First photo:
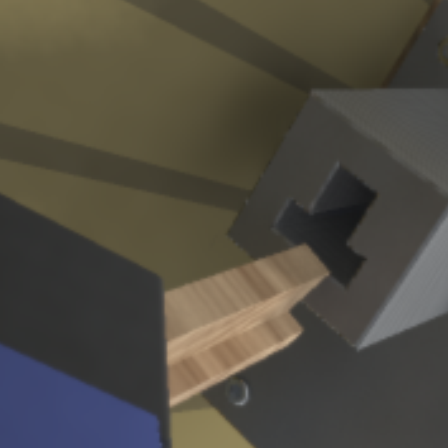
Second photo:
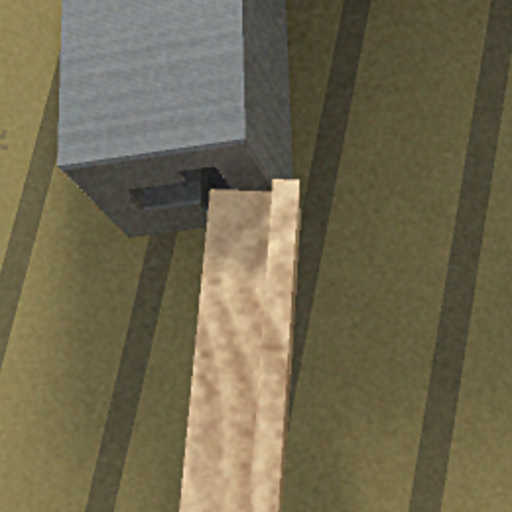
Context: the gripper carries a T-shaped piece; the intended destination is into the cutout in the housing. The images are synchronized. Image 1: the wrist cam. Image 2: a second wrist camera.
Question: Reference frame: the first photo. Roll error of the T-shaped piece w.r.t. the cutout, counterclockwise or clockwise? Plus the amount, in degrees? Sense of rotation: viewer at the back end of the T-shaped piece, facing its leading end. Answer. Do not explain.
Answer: Clockwise, 13°

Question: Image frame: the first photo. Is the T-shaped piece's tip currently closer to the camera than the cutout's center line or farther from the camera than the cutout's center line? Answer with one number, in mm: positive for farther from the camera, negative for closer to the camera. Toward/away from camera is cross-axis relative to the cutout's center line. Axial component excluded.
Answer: 6

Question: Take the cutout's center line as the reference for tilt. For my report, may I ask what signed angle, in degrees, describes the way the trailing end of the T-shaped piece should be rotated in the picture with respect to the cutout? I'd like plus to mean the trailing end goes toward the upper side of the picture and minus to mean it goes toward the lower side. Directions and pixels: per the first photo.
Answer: +2°

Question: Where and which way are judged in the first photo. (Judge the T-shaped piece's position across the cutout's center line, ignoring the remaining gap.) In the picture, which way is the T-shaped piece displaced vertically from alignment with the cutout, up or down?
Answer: Down

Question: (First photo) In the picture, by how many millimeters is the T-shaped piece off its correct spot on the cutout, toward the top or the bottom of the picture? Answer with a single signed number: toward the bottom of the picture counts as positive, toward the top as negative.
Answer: +6 mm

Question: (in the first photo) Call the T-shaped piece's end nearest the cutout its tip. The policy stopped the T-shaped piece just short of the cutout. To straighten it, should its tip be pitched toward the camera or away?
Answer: Its tip should be pitched toward the camera.

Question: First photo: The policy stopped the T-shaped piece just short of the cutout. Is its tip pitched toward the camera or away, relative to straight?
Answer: Its tip is pitched away from the camera.
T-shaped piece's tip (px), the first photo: [288, 285]
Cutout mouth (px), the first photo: [332, 219]
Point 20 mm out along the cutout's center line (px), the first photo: [232, 240]
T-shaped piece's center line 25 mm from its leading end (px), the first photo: [182, 329]
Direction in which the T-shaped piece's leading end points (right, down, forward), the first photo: [0.48, -0.03, 0.88]
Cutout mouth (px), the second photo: [181, 194]
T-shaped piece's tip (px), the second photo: [255, 200]
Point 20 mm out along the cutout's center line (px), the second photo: [183, 372]
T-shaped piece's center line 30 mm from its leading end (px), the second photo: [234, 473]
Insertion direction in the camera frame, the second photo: [-0.04, -0.93, 0.35]
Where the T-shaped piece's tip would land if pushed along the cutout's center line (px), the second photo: [255, 182]
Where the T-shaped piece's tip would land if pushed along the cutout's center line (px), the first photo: [297, 282]

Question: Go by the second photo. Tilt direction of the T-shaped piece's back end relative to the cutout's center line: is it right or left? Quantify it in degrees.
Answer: Left, 6°

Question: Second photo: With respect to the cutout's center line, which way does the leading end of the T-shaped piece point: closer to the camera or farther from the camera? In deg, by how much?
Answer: Farther, 5°

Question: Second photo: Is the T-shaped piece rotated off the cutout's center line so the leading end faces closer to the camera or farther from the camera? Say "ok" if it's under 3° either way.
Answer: Farther
